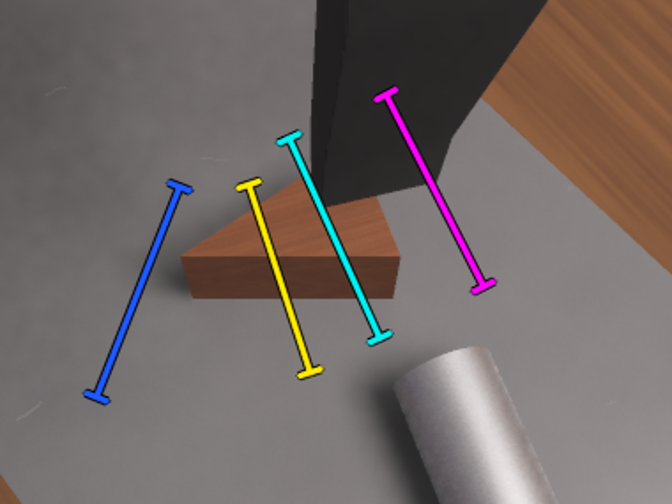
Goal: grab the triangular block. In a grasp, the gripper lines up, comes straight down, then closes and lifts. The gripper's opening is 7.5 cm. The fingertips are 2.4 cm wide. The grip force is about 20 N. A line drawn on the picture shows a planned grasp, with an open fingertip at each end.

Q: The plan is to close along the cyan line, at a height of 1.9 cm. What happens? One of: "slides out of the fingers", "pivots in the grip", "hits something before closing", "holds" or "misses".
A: holds
